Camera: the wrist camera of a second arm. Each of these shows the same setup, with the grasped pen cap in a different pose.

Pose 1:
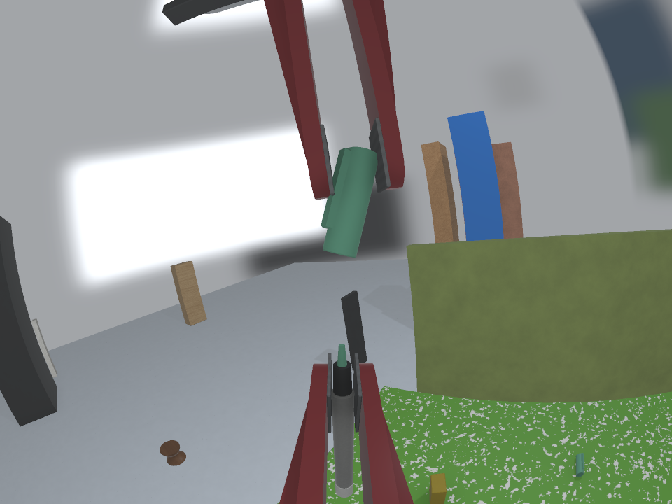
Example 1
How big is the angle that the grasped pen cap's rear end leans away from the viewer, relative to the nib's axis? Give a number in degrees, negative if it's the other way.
6

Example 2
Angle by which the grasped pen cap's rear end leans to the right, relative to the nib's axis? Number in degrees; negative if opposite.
15
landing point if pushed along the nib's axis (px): [341, 342]

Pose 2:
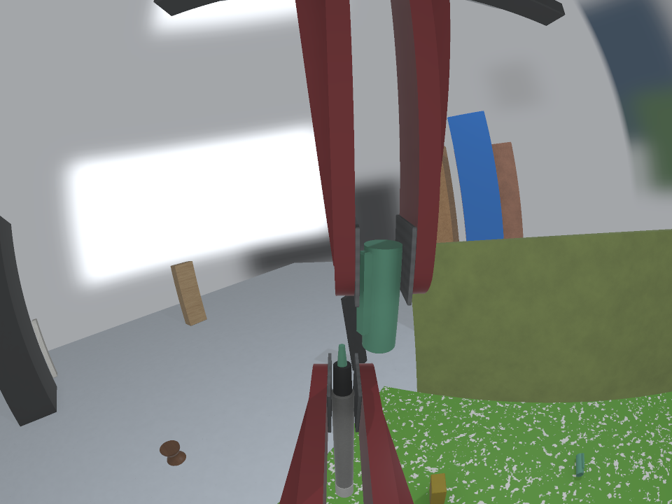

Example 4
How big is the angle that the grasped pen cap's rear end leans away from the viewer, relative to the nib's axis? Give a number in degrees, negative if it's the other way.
-9

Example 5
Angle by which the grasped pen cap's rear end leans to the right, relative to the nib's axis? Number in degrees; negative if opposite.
1
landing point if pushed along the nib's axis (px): [378, 346]

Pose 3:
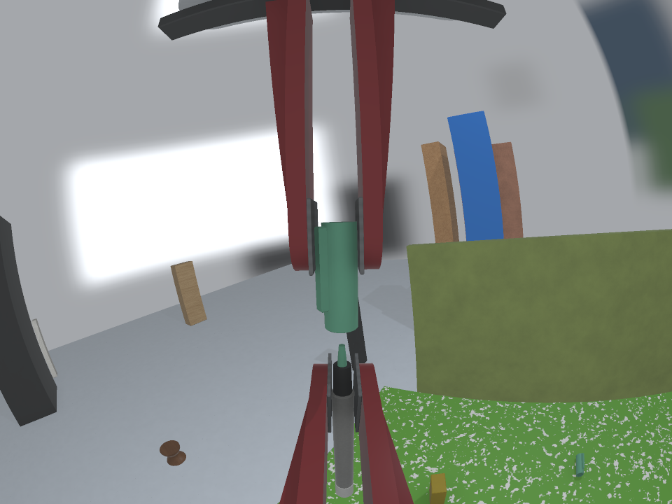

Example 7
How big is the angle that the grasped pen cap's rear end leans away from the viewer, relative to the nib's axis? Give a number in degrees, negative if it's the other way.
0

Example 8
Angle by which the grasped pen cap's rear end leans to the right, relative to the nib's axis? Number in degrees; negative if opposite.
0
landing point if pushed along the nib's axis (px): [341, 345]

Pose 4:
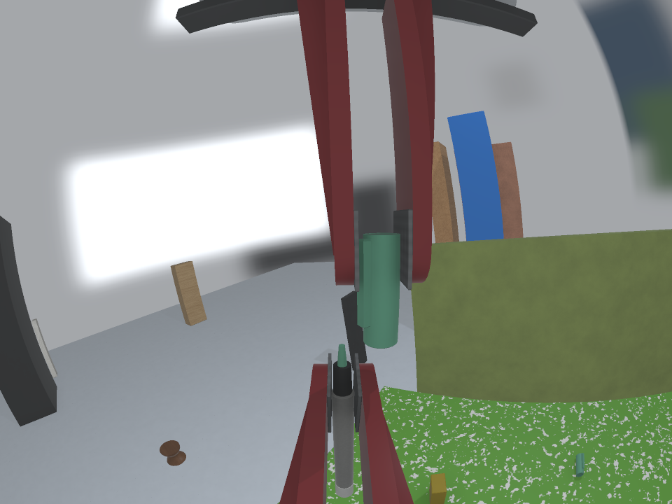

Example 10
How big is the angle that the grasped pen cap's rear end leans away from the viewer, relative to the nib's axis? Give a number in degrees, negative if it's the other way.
0

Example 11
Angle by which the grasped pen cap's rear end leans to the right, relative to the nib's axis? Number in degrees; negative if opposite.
0
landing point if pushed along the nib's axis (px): [380, 350]
